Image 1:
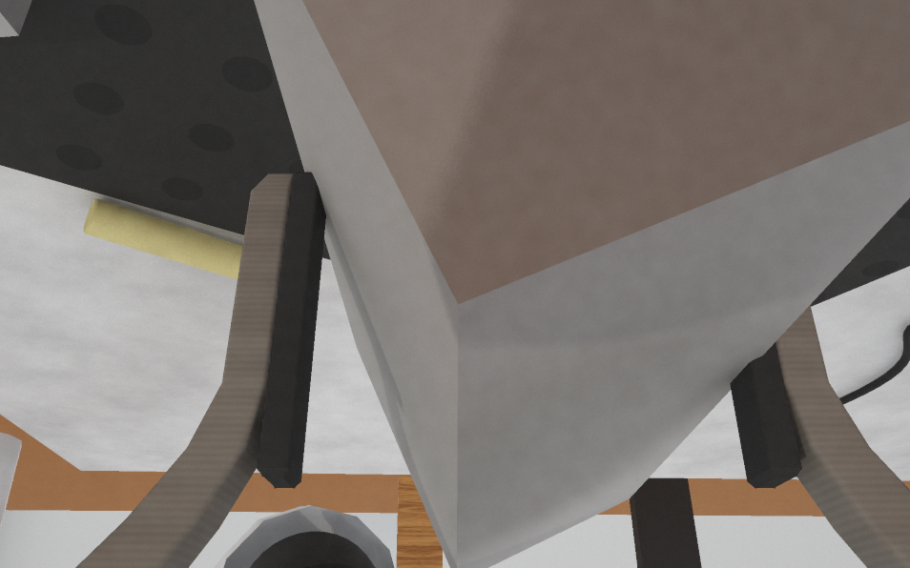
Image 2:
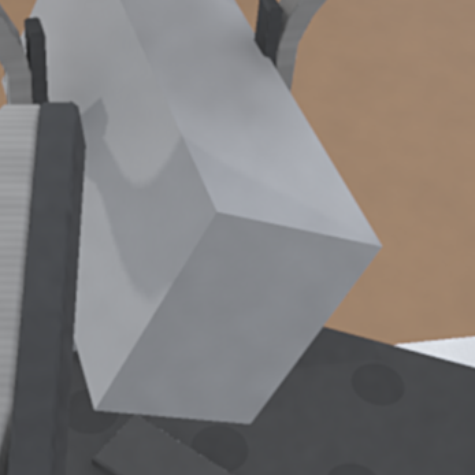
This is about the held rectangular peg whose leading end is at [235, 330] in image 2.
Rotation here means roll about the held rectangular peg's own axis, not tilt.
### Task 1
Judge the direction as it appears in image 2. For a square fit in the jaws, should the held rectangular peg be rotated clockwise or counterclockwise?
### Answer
Counterclockwise
